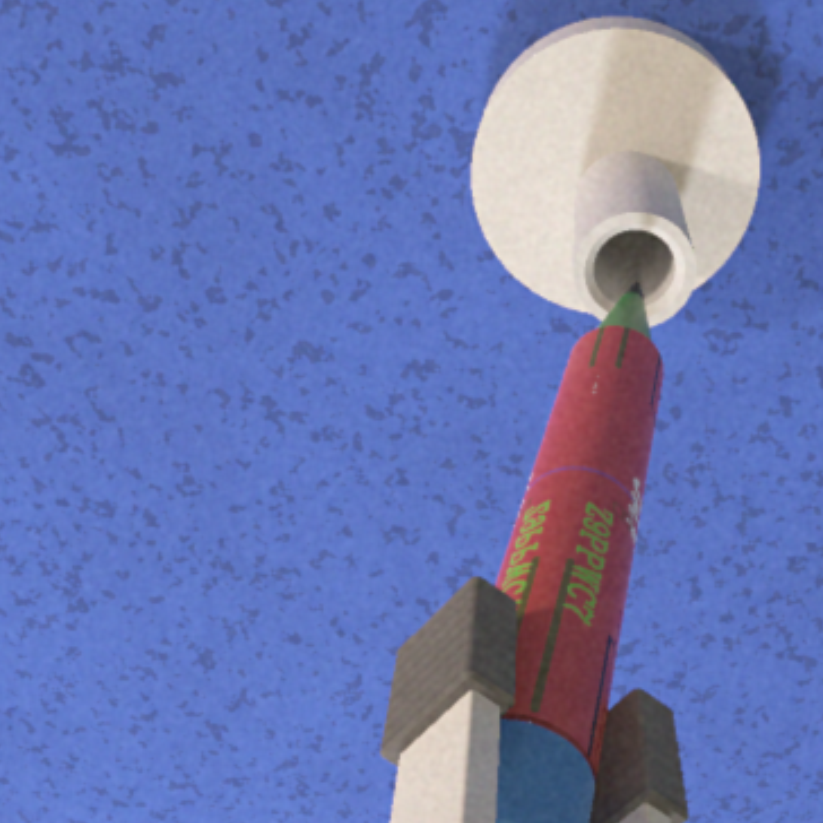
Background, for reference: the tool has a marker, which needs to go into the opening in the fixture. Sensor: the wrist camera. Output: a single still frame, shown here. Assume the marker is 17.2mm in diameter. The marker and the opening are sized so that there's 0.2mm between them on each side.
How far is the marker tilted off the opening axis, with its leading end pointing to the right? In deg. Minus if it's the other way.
8.3
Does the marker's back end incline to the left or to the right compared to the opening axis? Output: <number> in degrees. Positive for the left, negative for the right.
8.3
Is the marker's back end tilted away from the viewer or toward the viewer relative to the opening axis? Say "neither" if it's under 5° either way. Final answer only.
neither
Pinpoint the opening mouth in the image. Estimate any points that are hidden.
[634, 272]
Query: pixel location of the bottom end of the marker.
[636, 285]
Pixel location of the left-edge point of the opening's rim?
[593, 277]
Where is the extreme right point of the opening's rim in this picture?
[676, 266]
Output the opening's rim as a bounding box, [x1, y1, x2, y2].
[593, 232, 675, 310]
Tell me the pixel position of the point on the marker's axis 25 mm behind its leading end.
[623, 338]
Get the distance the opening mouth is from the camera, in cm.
24.4 cm
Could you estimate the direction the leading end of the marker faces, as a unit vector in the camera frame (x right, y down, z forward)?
[0.17, -0.53, 0.83]
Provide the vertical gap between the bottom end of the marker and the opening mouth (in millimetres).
7
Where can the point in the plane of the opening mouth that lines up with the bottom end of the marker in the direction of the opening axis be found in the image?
[634, 273]
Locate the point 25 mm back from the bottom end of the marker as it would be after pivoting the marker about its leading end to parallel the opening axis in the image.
[642, 333]
